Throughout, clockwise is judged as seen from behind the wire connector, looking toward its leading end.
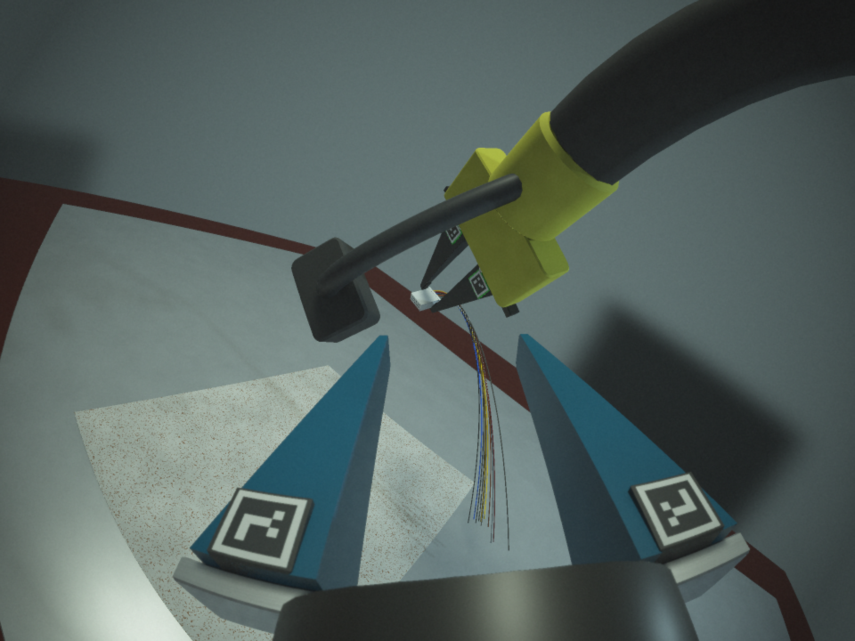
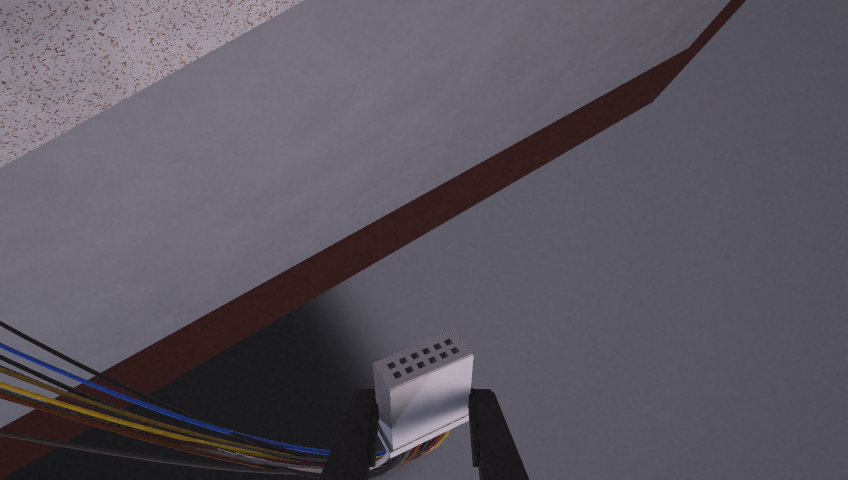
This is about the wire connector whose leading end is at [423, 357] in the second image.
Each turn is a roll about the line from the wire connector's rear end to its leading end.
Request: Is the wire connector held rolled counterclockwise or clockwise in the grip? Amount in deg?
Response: Clockwise, 29 degrees
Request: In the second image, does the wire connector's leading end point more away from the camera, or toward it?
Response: Toward
